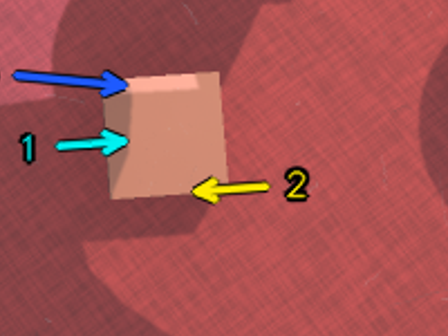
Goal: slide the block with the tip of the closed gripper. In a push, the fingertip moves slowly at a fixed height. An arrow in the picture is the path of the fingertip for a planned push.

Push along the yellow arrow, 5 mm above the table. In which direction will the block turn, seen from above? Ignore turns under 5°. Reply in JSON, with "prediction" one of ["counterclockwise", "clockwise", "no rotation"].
{"prediction": "clockwise"}
